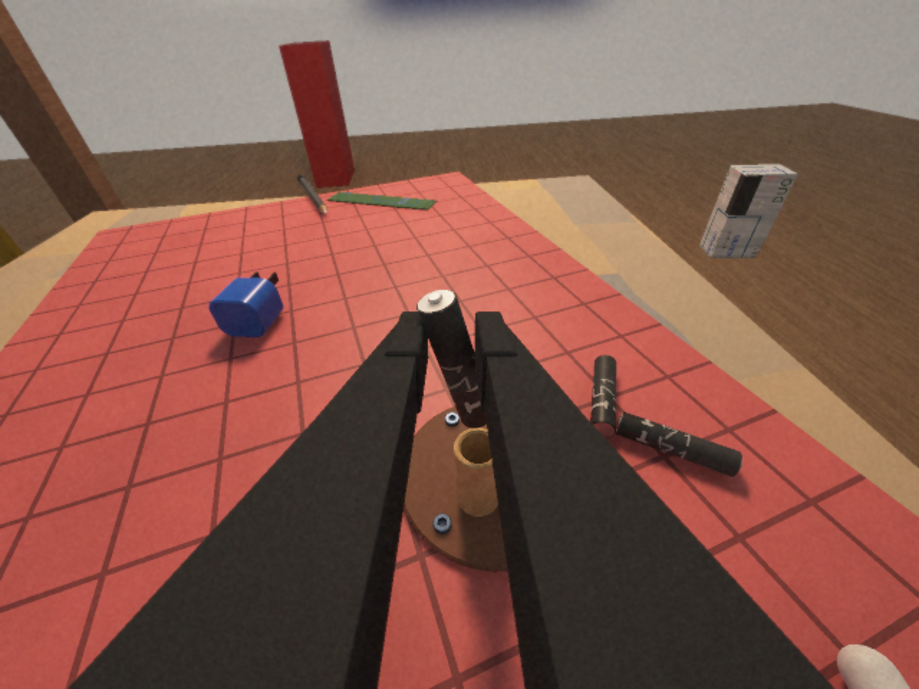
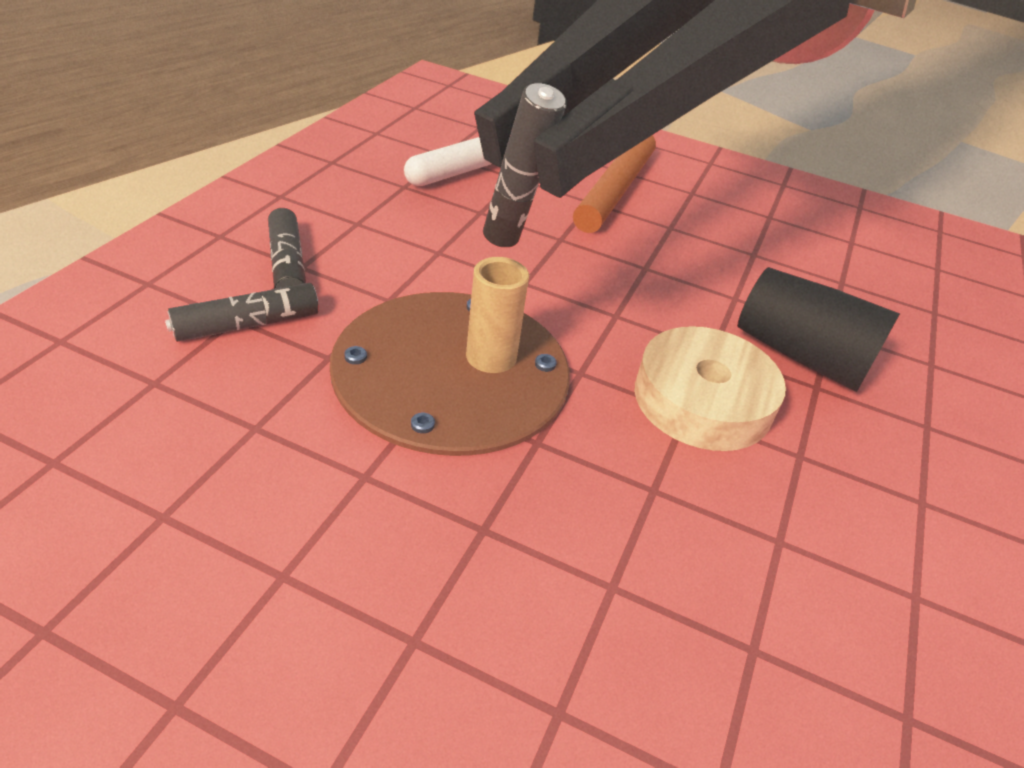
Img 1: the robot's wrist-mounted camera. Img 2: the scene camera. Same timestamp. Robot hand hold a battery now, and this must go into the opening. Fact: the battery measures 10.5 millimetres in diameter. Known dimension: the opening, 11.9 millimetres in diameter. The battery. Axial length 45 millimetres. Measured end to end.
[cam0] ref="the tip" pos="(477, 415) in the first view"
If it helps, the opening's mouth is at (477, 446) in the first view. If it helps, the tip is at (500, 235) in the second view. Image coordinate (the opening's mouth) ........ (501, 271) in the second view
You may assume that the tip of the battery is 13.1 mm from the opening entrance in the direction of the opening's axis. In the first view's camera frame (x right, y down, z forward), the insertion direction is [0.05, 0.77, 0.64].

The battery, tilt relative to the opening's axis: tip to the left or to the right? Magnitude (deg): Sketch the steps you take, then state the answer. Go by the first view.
Tip at (477, 415)
30 mm back along its center line: (451, 343)
If it were straight, that would be at (476, 342)
The difference has a component of 25.6 px to the left
At about 3.77 px/mm, that's 25.6 / 3.77 = 6.8 mm
Its upper end leans asin(6.8 / 30) = 13° that way, so its tip points to the right
Answer: right, 13°
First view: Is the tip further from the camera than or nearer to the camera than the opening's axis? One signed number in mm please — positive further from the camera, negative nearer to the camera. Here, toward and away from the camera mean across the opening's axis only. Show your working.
The first view: tip at (477, 415), opening at (477, 446)
The second view: tip at (500, 235), opening at (501, 271)
Let g be the gap along the axis, d the offset away from the first view's camera, and s the offset to the right in the first view
s ≈ -0.2 mm
In the first view it looks 9.4 mm out along the axis: 0.57 g + 0.82 d = 9.4
In the second view it looks 9.8 mm out along the axis: 0.83 g - 0.4 d + 0.39 s = 9.8
Solving: g = 13.1 mm, d = 2.4 mm
Answer: 2.4
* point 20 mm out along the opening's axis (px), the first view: (477, 406)
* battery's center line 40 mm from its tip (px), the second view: (540, 110)
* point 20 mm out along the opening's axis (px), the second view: (509, 210)
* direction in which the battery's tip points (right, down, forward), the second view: [-0.24, 0.58, 0.77]
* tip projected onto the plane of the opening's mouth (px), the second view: (496, 274)
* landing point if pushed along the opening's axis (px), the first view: (477, 440)
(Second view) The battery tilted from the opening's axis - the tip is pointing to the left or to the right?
left
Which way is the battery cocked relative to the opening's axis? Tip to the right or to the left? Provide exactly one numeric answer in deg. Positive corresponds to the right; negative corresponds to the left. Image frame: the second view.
-8
